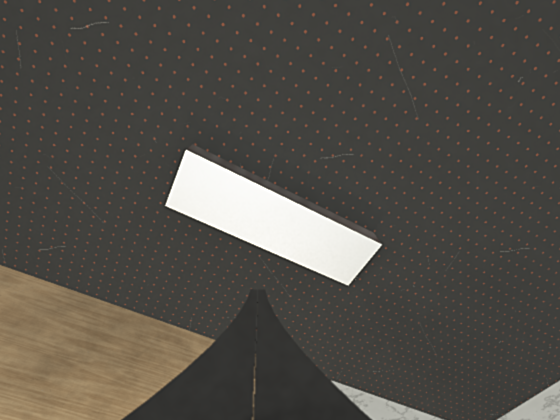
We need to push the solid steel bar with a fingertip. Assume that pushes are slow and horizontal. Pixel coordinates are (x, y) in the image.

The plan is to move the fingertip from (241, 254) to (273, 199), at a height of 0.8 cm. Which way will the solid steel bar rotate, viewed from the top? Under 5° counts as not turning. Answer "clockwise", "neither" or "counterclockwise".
clockwise
